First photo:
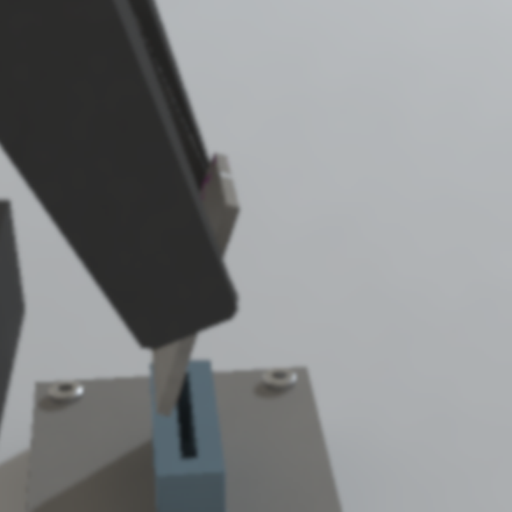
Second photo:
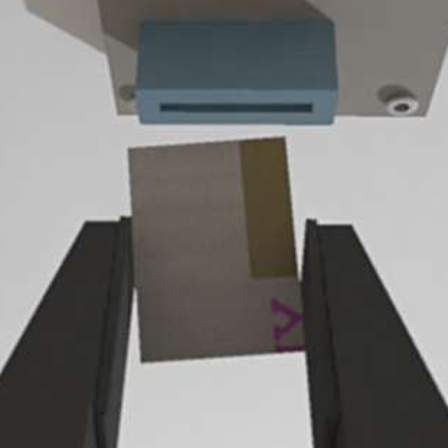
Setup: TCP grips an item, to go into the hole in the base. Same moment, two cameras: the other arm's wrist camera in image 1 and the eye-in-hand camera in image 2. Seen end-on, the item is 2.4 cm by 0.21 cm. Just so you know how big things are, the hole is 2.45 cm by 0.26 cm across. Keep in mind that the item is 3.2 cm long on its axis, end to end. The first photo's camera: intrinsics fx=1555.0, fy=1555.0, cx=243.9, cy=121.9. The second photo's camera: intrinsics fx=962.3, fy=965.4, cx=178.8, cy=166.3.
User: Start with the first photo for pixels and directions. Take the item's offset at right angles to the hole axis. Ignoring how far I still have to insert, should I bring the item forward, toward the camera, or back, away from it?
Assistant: I should bring it back.
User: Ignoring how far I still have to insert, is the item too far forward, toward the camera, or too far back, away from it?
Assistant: It's too far forward.
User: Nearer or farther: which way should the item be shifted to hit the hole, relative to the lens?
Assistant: Farther
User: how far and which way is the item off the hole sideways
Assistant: 3.5 mm left
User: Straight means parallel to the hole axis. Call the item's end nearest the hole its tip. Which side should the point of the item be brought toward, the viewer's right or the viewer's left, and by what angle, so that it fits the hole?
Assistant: The viewer's right, 19°
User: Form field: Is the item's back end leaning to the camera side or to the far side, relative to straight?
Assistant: The back end leans 6° to the far side.
